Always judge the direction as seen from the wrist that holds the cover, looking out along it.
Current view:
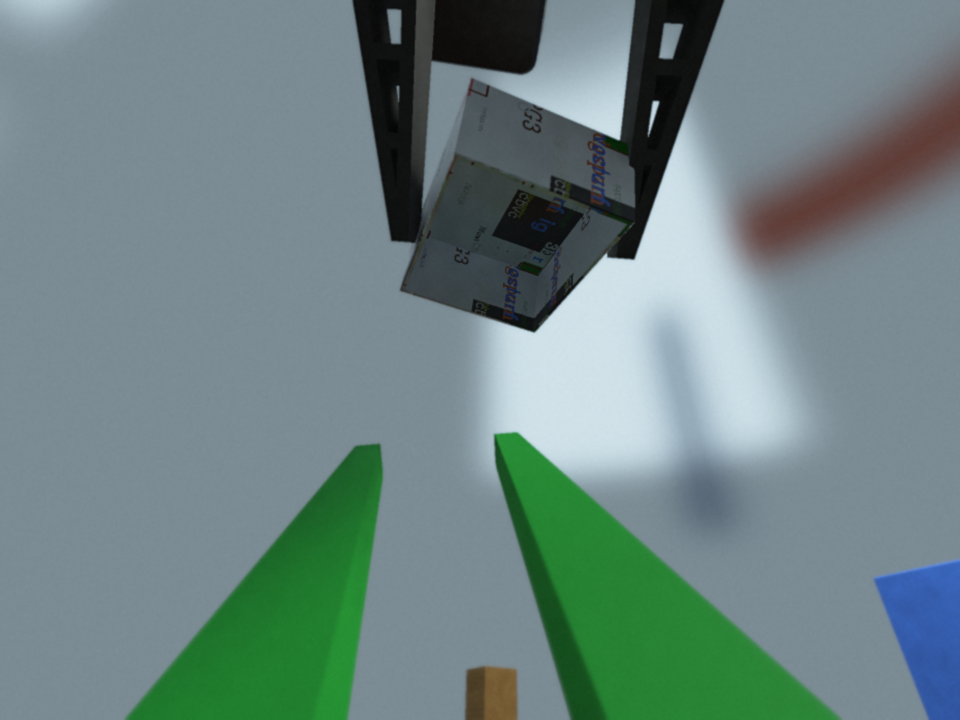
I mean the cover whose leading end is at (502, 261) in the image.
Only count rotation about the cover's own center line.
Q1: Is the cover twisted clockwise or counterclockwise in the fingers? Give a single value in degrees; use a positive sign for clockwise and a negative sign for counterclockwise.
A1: -20
